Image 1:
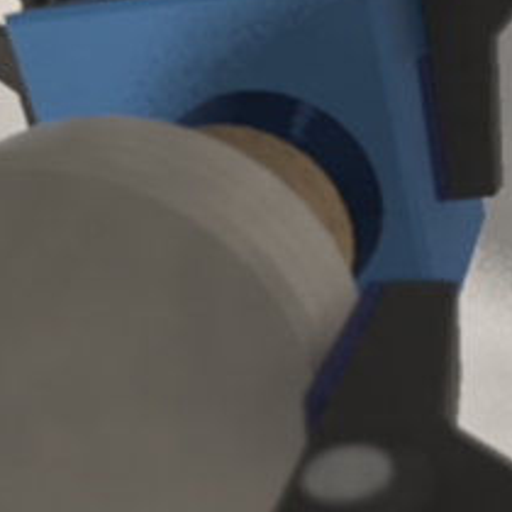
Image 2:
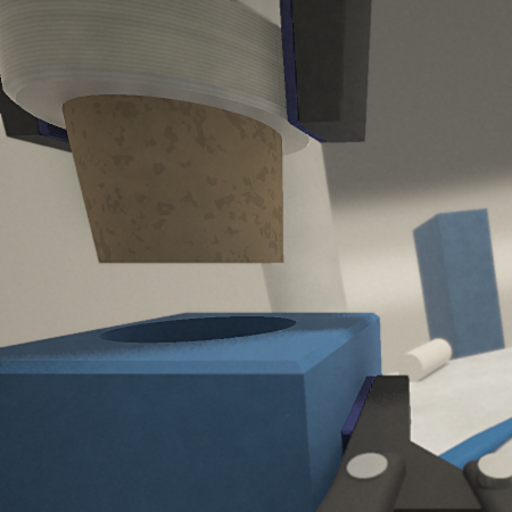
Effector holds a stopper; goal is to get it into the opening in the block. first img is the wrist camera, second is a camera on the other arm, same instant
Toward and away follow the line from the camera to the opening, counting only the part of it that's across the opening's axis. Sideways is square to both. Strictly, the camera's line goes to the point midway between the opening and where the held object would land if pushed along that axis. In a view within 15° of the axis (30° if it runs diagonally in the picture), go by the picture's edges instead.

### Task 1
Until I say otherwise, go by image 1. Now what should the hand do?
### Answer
It's lined up and straight, so slide it straight in.
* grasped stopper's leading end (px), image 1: (236, 238)
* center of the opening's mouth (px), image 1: (267, 203)
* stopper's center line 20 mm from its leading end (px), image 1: (152, 322)
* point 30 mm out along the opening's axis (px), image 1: (153, 316)
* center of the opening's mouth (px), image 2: (207, 326)
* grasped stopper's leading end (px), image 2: (200, 263)
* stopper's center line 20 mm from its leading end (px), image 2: (185, 134)
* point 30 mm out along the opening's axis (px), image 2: (186, 139)
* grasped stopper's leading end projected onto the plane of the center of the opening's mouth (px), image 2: (207, 326)
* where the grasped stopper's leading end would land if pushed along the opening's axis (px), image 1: (269, 205)
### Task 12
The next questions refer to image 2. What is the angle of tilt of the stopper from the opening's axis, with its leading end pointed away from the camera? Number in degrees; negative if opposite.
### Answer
0
